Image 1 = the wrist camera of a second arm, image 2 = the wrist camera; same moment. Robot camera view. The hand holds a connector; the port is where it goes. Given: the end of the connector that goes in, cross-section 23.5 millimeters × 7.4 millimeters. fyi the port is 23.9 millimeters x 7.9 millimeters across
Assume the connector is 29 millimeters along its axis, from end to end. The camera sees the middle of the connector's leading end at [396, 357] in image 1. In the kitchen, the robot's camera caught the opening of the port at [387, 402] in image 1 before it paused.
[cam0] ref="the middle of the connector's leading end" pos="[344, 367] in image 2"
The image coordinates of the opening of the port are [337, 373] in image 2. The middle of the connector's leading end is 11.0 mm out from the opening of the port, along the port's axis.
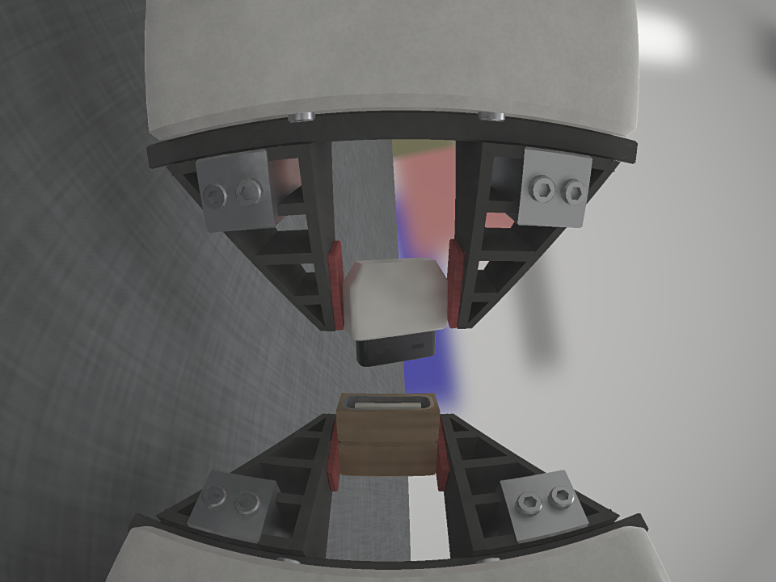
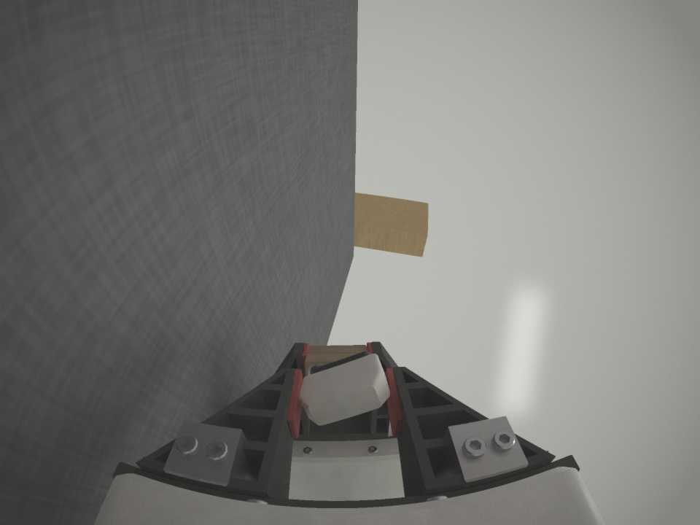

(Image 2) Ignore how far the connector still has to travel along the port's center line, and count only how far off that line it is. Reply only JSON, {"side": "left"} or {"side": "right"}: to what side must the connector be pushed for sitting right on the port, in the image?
{"side": "left"}
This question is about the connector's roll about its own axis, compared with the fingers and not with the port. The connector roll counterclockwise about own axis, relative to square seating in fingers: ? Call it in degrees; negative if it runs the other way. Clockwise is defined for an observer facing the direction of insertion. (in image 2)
+20
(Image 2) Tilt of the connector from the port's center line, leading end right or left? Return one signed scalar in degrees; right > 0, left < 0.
+1
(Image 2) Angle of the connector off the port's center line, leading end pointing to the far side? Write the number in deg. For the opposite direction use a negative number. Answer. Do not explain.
-4
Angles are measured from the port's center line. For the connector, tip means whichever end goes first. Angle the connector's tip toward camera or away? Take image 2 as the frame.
away
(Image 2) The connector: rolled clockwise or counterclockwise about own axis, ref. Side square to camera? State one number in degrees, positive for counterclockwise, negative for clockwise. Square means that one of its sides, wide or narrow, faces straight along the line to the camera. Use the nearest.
+20
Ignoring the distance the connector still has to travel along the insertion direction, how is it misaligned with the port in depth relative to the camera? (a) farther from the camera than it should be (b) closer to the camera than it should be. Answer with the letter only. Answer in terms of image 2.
b
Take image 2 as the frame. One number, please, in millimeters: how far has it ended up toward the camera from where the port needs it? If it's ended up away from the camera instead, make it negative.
+7.6 mm
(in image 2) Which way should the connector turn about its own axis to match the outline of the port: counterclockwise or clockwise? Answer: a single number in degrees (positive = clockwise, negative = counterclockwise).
+20
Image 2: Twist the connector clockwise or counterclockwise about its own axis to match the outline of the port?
clockwise
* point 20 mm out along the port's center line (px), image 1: [387, 335]
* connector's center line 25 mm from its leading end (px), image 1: [395, 273]
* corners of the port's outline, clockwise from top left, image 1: [347, 396], [428, 396], [431, 408], [344, 408]
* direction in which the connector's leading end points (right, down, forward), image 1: [0.02, 0.98, 0.20]
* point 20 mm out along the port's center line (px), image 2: [338, 394]
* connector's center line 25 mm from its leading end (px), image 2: [344, 401]
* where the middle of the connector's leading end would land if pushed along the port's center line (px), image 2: [343, 357]
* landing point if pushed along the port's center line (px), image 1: [396, 391]
